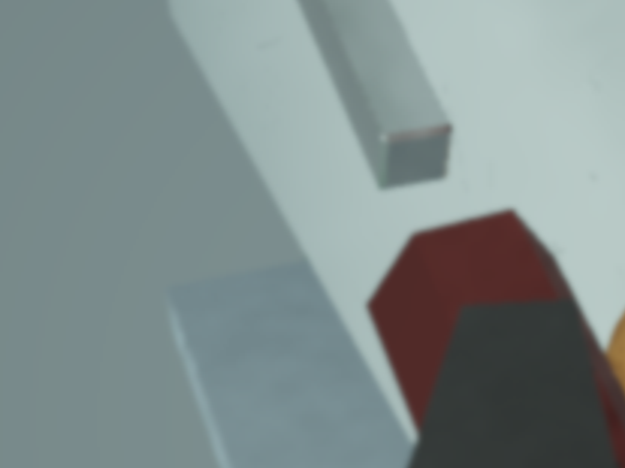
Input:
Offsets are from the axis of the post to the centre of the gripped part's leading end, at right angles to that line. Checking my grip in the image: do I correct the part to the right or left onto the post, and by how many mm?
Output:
Right, 0.7 mm

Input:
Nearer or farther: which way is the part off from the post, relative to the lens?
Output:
Nearer

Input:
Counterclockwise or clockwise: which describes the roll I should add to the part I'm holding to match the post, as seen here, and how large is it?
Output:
Clockwise, 5°.
